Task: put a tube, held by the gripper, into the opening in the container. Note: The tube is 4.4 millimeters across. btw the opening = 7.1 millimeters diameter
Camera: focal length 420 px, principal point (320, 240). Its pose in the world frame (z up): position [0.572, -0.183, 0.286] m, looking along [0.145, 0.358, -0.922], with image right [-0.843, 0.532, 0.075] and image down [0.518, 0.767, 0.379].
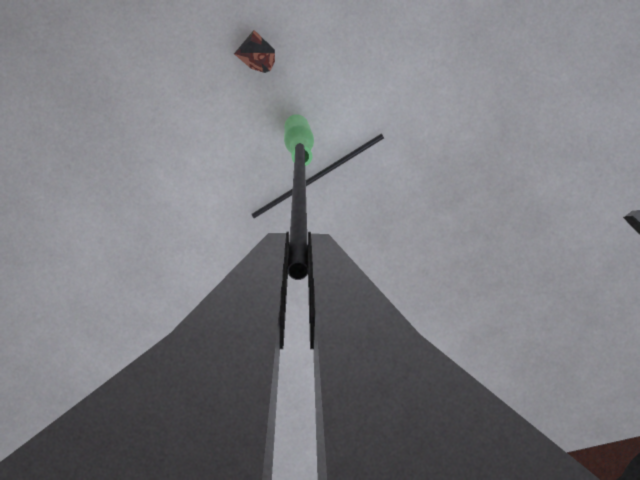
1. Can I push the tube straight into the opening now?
No. Tilt the tube's tail end 2 degrees toward the top of the picture, pivoting on its tip. Move the tube 1 mm to the right and 6 mm toward the bottom of the picture. Then guide it straight in.

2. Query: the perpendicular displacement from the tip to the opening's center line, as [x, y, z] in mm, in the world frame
[2.3, 6.1, 0.0]

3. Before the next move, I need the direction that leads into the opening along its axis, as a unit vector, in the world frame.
[0.00, 0.00, -1.00]

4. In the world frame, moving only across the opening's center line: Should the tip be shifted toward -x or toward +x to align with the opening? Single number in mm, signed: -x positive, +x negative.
-2

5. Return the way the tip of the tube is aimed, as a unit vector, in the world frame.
[-0.05, -0.02, -1.00]
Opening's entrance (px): (302, 156)
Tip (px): (299, 147)
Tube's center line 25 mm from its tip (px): (299, 161)
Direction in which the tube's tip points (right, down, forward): [-0.04, -0.42, 0.91]

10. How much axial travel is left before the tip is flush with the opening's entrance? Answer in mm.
Can't tell exactly when looking along the axis: probably 0 to 19 mm. A look from the side would settle it.
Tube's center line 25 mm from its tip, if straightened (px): (301, 158)
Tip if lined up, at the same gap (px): (303, 161)
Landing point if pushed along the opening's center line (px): (299, 143)
